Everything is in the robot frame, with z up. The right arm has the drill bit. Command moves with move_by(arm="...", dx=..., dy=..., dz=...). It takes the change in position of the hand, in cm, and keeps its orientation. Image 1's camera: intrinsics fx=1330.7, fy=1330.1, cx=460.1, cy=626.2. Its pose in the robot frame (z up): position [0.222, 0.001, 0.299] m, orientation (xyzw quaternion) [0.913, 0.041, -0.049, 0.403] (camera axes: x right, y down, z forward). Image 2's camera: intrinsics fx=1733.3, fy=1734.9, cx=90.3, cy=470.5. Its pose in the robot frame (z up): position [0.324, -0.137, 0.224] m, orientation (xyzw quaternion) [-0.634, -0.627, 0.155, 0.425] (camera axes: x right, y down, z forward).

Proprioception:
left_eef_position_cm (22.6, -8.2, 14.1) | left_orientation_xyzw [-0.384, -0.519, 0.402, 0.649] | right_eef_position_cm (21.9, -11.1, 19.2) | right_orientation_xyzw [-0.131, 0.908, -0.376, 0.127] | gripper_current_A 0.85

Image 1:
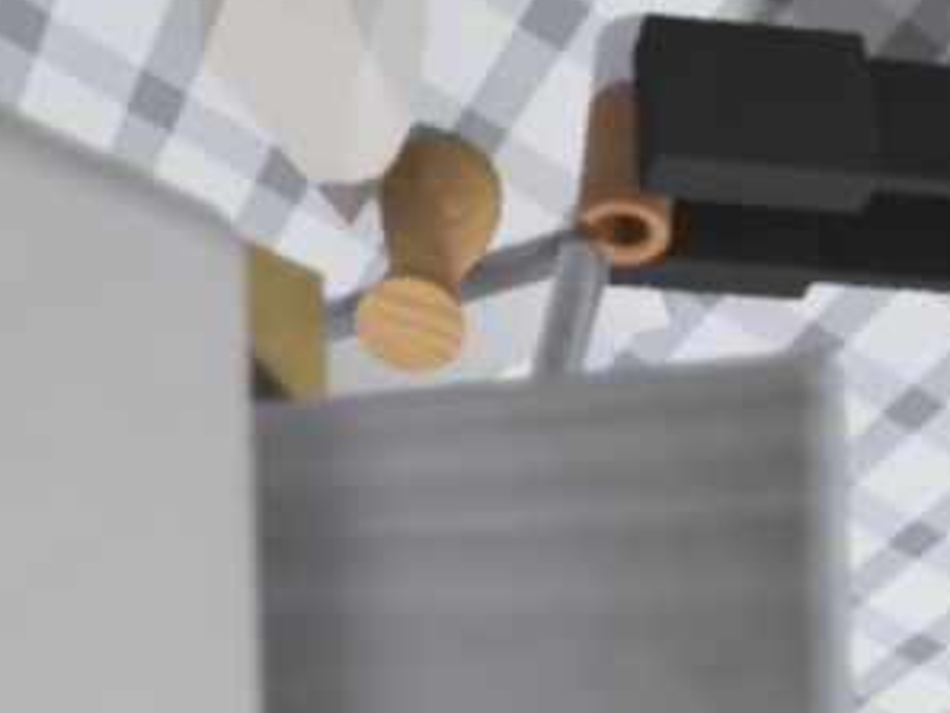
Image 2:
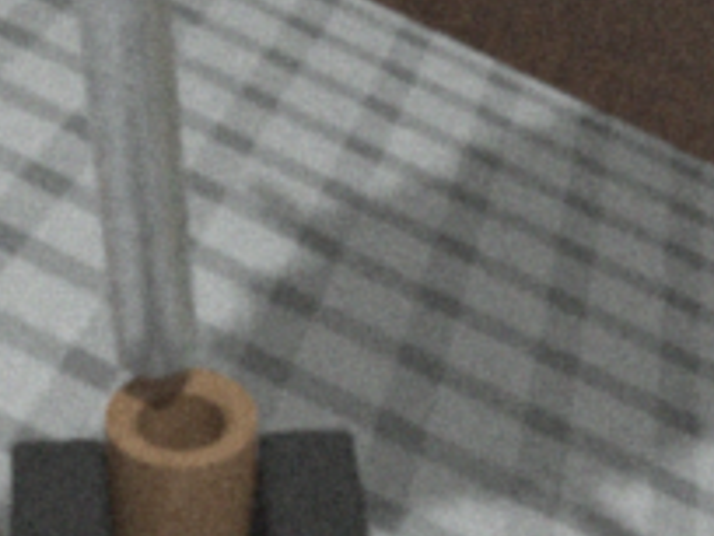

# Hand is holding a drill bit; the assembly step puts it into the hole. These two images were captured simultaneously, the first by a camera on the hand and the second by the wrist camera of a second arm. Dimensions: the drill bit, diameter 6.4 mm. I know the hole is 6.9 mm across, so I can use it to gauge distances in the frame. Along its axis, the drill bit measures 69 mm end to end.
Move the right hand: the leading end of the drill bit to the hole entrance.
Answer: move_by(arm="right", dx=0.4, dy=0.2, dz=-0.2)

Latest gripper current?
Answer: 0.85 A
